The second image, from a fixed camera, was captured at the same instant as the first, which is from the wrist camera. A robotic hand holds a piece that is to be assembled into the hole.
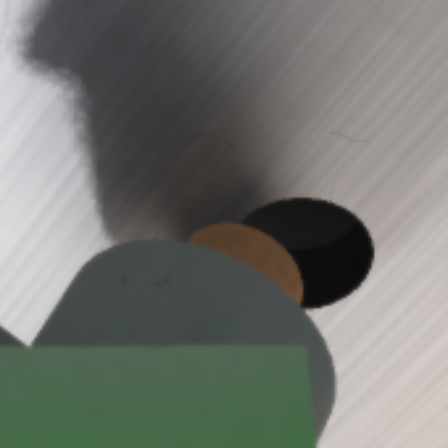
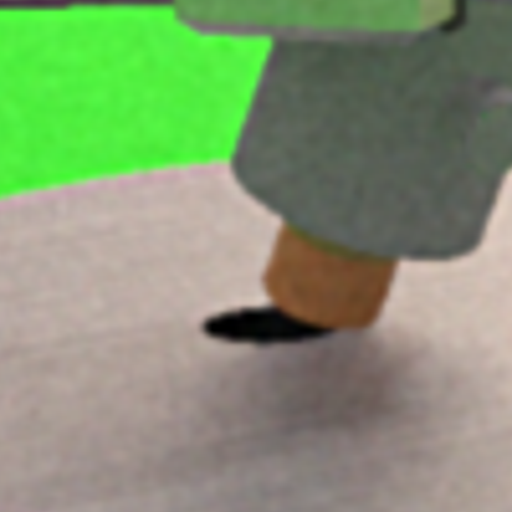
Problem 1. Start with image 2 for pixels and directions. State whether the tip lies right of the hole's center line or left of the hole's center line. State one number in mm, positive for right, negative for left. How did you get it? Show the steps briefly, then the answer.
Tip at (319, 301), hole at (272, 324)
Gap along the axis ≈ 2.4 mm
Pushed straight in, it lands at (320, 330)
Its miss has a component of 47.8 px right
Scale that way ≈ 12.5 px/mm
Offset = 47.8 / 12.5 = 3.8 mm
Answer: 3.8

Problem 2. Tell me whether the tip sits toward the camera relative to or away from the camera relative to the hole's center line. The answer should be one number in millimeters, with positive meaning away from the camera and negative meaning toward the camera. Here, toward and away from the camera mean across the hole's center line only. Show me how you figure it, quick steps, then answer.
Image 2: tip at (319, 301), hole at (272, 324)
Image 1: tip at (242, 272), hole at (299, 255)
Let g be the gap along the axis, d the offset away from image 2's camera, and s the offset to the right in image 2
s ≈ 3.8 mm
In image 2 it looks 1.7 mm out along the axis: 0.96 g + 0.28 d = 1.7
In image 1 it looks 1.1 mm out along the axis: 0.64 g + 0.71 d + 0.29 s = 1.1
Solving: g = 2.4 mm, d = -2.2 mm
Answer: -2.2

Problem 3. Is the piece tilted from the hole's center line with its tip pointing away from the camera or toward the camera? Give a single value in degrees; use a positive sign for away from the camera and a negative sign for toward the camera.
8

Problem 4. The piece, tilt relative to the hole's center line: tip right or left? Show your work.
Tip at (319, 301)
20 mm back along its center line: (397, 82)
If it were straight, that would be at (315, 61)
The difference has a component of 81.5 px right
At about 12.6 px/mm, that's 81.5 / 12.6 = 6.5 mm
Its back end leans asin(6.5 / 20) = 19° that way, so its tip points left
Answer: Left
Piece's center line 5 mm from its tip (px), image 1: (219, 314)
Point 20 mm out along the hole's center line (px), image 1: (306, 441)
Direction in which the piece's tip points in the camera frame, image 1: [0.39, -0.66, 0.65]
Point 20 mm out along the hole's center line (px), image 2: (268, 85)
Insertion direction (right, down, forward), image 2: [-0.01, 0.98, 0.17]
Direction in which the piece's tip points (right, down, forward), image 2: [-0.35, 0.91, 0.24]
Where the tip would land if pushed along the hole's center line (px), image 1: (242, 251)
